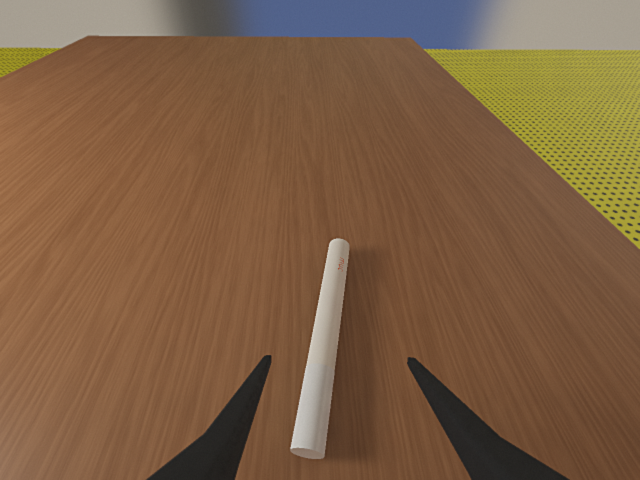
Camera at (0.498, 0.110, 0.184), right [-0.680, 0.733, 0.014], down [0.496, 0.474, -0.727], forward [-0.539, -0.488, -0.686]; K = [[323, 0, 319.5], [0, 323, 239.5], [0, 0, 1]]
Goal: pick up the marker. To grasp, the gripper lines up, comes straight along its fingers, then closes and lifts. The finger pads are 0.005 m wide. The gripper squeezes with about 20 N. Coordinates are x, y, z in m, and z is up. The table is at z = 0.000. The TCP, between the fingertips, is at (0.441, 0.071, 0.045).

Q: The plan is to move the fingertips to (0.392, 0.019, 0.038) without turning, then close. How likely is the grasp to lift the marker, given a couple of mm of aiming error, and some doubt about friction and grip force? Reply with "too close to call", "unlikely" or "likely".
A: unlikely
